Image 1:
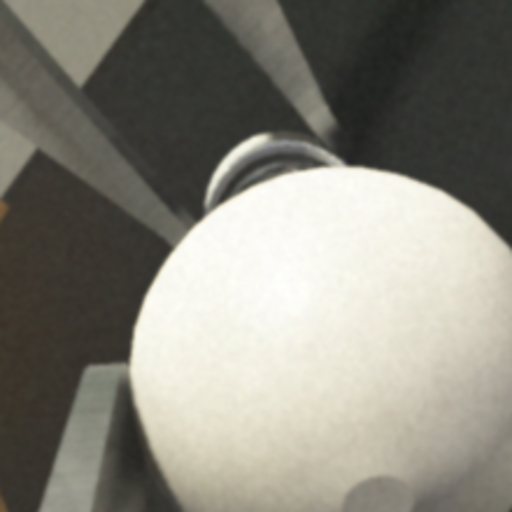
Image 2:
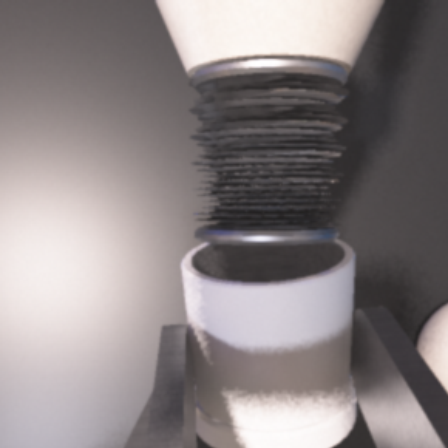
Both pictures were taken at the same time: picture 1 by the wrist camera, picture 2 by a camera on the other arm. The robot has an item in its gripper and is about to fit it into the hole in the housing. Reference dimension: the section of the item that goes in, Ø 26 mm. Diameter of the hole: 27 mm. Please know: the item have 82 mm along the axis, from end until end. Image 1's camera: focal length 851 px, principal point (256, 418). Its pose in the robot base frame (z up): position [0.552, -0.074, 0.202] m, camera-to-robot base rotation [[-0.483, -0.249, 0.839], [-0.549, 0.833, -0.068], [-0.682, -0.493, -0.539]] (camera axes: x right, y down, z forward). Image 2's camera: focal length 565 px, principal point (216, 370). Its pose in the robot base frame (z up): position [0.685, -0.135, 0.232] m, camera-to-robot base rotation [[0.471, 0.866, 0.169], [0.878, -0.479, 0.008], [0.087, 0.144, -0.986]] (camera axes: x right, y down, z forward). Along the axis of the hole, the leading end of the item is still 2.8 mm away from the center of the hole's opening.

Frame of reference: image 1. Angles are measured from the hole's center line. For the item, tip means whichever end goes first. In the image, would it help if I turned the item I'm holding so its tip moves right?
Yes

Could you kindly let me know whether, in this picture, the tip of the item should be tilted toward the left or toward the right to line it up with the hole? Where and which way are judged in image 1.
The tip should be tilted toward the right.

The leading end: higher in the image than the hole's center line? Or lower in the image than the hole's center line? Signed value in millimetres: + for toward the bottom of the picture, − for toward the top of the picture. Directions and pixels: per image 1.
-0.2

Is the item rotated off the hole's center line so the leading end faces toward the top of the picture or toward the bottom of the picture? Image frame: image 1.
up

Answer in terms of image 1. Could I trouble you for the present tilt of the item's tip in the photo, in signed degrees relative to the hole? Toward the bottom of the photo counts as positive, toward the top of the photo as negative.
-12°
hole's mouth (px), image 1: (286, 229)
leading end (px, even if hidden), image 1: (287, 230)
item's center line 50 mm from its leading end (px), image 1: (329, 357)
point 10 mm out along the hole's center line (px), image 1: (288, 236)
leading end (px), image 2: (265, 239)
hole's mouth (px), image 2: (266, 254)
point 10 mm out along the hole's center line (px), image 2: (264, 196)
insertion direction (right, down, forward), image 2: [0.08, 0.87, 0.49]
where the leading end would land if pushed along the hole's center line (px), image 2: (266, 255)
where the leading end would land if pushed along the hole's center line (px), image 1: (286, 228)
